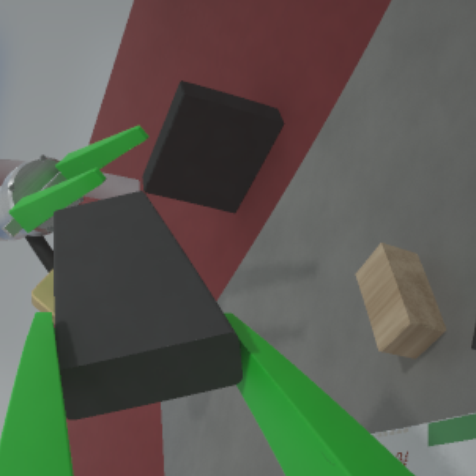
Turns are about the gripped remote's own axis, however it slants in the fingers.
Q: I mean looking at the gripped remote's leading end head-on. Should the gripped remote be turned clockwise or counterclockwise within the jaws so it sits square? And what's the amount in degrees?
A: Counterclockwise, 15°

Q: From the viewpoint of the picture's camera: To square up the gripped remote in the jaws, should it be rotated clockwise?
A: Yes

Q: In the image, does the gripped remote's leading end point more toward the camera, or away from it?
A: Away

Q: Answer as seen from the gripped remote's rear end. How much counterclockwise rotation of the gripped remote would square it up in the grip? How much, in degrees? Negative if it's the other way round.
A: -15
